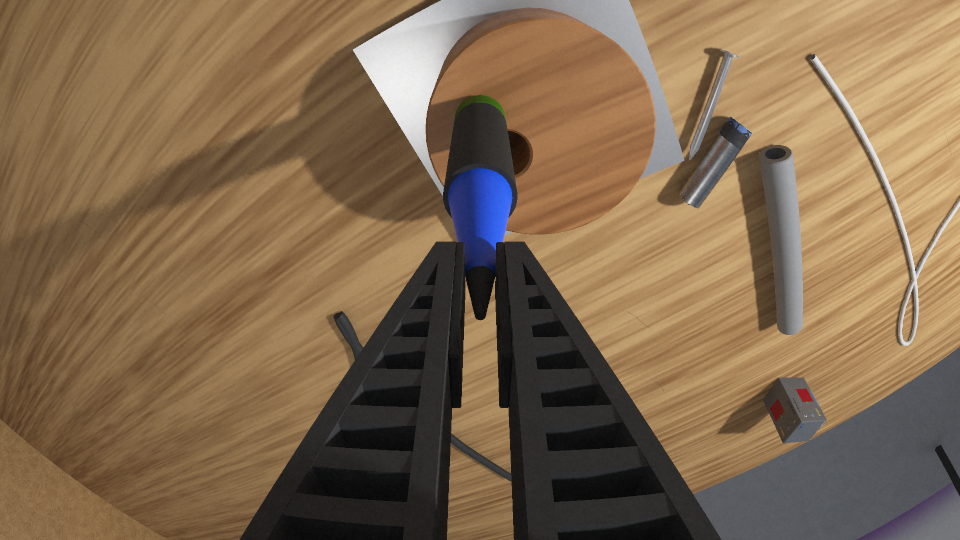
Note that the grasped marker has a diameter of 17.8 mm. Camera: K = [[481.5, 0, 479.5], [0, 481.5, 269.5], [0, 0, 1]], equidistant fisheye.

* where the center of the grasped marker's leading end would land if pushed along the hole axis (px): (480, 117)

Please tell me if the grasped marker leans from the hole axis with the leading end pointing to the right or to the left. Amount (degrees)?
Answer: 0°

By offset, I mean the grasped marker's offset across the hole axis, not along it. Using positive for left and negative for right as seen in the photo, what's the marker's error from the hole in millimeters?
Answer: +8 mm

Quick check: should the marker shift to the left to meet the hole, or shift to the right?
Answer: It should shift to the right.
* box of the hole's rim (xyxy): [479, 131, 530, 178]

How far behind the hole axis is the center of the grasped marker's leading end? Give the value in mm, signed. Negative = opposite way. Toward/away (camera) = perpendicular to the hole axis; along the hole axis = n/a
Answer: -15

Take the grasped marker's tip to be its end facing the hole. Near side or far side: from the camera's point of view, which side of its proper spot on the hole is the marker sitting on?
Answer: Near side
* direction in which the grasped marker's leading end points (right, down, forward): [0.00, -0.58, 0.81]
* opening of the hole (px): (504, 155)

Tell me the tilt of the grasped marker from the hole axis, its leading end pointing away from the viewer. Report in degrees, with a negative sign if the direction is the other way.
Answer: 0
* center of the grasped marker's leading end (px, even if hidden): (480, 118)
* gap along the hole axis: 1 mm
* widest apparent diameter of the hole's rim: 51 px
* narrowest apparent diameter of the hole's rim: 47 px
